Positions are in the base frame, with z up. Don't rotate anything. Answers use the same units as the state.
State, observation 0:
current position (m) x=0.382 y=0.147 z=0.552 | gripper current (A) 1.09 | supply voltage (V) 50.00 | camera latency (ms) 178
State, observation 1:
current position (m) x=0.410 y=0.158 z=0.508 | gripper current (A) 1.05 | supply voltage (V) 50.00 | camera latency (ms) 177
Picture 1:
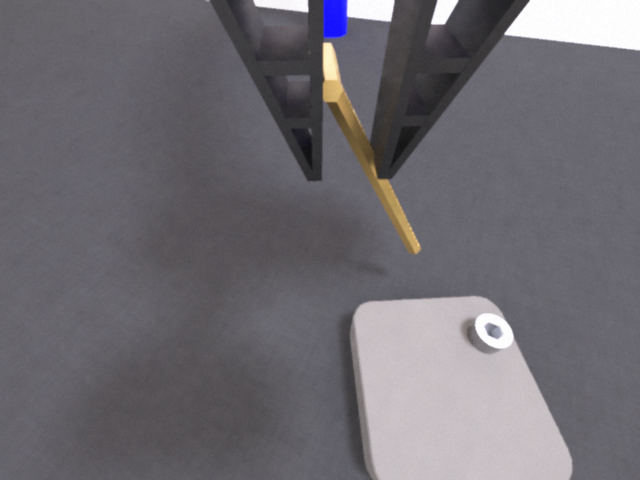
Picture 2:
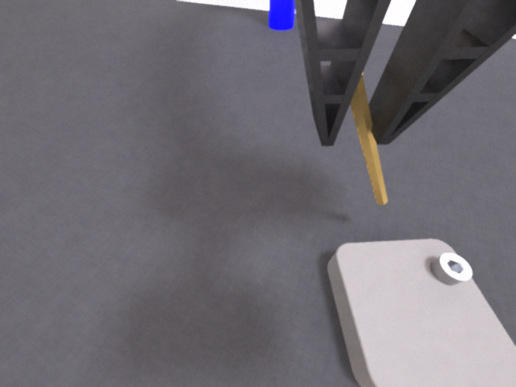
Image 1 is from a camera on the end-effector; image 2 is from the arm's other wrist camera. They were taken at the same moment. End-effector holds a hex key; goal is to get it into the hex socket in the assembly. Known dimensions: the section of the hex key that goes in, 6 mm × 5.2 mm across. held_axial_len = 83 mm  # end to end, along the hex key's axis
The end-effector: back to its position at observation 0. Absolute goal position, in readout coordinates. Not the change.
x=0.382 y=0.147 z=0.552
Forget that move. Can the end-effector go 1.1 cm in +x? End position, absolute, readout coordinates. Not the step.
x=0.421 y=0.158 z=0.508
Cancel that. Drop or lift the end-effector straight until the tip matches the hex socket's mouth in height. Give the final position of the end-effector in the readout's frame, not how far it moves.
x=0.410 y=0.158 z=0.505
